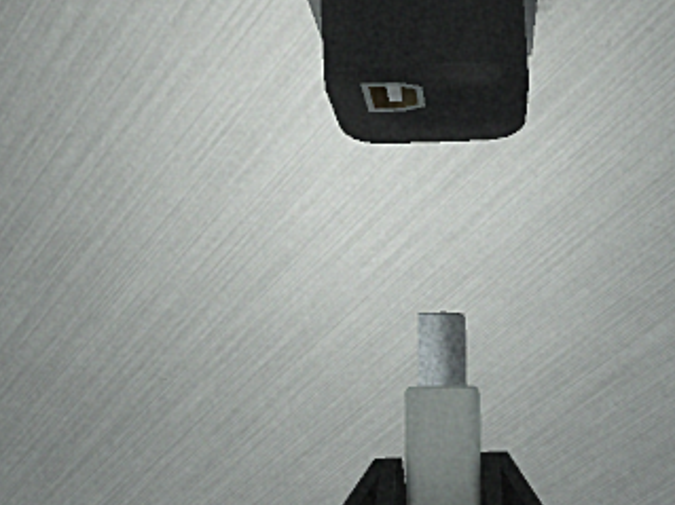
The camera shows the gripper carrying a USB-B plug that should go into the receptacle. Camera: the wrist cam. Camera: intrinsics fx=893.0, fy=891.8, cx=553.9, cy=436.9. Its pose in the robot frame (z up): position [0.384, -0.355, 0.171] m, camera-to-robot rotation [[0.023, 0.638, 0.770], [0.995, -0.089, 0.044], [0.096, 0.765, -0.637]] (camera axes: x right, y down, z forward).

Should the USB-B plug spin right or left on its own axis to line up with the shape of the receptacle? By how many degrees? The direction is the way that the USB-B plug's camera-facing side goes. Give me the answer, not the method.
Right, 1°
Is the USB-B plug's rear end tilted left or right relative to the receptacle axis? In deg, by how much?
Left, 2°
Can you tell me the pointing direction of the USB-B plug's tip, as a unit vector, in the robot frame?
[-0.57, 0.06, -0.82]
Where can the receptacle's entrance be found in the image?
(394, 97)
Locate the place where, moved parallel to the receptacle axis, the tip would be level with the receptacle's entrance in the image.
(428, 82)
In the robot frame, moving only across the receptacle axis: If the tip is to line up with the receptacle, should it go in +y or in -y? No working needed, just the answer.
-y
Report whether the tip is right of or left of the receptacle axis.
Right
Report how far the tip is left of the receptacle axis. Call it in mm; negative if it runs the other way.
-5.8
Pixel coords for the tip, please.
(442, 317)
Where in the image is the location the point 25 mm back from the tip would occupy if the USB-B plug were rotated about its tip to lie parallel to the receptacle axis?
(451, 471)
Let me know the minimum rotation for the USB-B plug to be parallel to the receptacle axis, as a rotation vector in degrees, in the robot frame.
[-2, 1, 1]
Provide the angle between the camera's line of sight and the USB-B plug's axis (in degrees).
77°
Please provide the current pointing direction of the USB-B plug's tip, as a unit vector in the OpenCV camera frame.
[-0.03, -1.00, 0.09]
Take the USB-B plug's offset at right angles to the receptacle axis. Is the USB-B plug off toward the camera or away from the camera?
toward the camera
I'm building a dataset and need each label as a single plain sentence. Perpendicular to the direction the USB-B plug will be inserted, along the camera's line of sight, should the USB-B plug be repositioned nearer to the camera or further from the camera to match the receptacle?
It should be repositioned further from the camera.
